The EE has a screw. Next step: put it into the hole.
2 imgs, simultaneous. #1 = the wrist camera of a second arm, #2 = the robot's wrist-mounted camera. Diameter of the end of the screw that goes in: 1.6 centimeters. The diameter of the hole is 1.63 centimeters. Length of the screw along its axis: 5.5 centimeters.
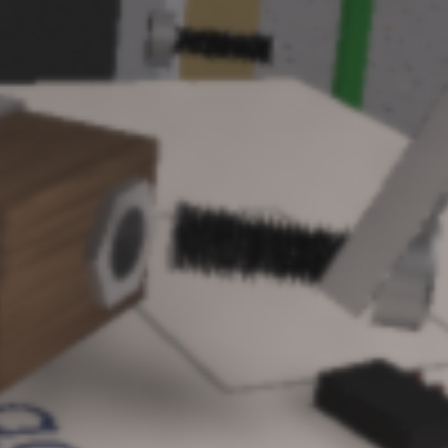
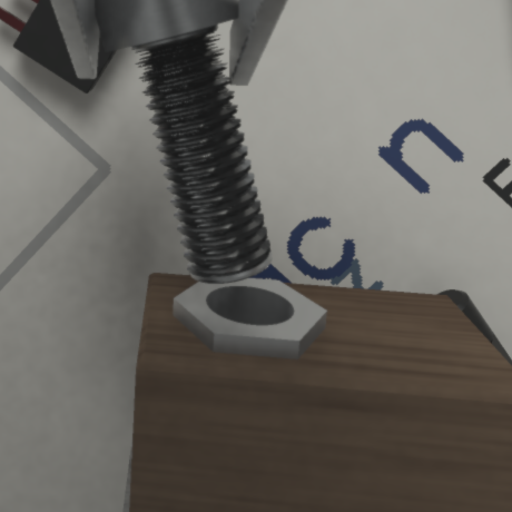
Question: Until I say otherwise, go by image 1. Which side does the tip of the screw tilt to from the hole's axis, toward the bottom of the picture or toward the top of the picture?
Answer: Down
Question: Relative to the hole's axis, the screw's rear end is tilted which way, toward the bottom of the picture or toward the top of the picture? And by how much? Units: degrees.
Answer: 6° up
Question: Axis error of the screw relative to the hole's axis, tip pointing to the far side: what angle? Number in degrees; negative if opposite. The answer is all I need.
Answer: -16
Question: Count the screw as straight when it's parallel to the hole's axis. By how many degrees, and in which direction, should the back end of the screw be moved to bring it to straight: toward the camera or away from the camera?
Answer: 16°, toward the camera
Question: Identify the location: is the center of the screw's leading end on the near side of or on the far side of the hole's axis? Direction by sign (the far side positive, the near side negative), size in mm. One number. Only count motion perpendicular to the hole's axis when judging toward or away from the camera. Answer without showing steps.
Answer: 2.9
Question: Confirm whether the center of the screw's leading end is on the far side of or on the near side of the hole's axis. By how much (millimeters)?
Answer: 2.9 mm to the far side
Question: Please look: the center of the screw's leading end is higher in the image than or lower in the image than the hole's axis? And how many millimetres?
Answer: 4.0 mm higher
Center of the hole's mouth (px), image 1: [128, 243]
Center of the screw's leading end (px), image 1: [173, 235]
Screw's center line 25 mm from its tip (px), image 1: [291, 252]
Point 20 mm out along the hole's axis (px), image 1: [214, 265]
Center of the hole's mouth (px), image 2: [249, 304]
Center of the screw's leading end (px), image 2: [231, 265]
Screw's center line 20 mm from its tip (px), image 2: [205, 161]
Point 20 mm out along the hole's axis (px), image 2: [257, 201]
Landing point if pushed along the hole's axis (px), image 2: [227, 308]
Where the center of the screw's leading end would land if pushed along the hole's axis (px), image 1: [138, 226]
